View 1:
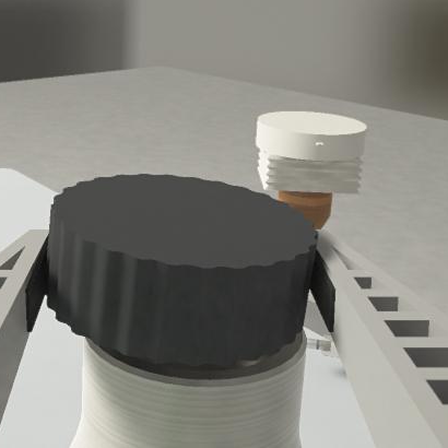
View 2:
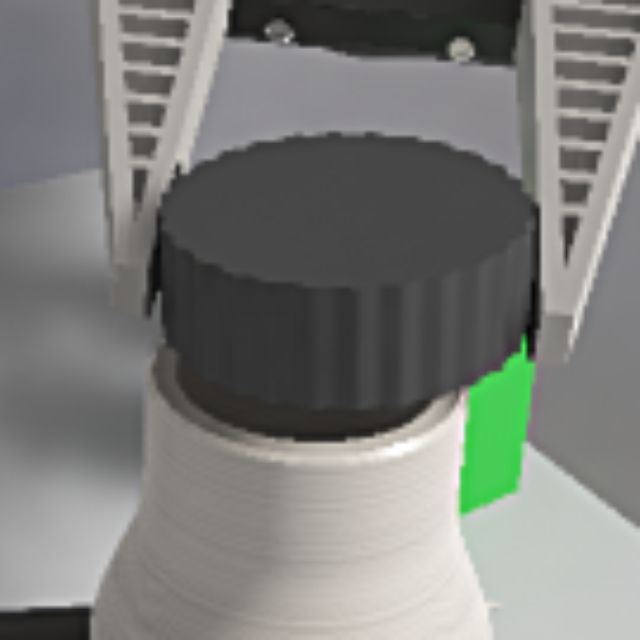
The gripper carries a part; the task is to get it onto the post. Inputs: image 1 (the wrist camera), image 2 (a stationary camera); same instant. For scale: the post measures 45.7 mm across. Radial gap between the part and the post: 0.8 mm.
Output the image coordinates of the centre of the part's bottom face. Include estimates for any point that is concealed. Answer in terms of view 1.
[174, 298]
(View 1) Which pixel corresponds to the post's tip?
[195, 325]
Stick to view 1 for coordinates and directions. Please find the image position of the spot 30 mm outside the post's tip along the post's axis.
[203, 185]
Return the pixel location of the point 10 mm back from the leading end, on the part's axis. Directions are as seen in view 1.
[180, 252]
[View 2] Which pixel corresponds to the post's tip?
[306, 372]
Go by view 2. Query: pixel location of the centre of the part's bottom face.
[344, 319]
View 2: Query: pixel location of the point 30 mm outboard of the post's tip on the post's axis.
[319, 182]
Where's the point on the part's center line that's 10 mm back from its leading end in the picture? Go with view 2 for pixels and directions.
[344, 256]
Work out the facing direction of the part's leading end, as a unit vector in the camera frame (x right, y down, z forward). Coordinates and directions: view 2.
[0.05, 0.87, 0.48]
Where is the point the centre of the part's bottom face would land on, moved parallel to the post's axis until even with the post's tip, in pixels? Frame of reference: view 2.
[340, 363]
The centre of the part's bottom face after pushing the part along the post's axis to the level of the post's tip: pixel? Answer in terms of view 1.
[173, 331]
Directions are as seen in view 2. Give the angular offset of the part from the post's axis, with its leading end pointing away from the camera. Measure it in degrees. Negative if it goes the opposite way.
-1
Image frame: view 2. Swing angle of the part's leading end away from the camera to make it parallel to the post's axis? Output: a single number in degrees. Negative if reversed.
1
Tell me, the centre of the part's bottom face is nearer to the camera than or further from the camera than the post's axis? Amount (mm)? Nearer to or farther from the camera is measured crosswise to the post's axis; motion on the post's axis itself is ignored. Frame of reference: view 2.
3.4 mm further
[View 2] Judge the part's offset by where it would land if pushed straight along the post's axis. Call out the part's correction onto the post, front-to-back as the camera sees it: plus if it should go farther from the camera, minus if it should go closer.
-3.4 mm
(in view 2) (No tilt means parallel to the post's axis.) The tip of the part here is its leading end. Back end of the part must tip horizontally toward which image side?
Right
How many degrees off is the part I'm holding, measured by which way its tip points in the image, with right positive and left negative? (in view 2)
4°
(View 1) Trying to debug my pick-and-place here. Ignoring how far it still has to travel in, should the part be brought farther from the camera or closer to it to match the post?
Farther
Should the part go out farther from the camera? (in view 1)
Yes
